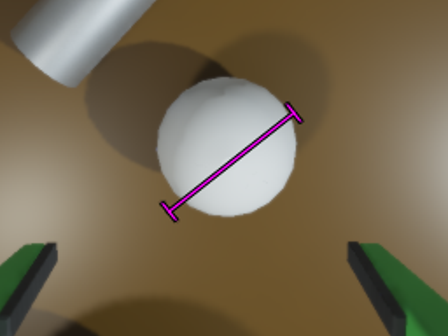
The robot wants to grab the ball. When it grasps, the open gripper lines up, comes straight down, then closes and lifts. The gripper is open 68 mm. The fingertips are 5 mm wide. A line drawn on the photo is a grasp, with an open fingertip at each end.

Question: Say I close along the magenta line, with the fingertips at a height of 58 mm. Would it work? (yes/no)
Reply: no
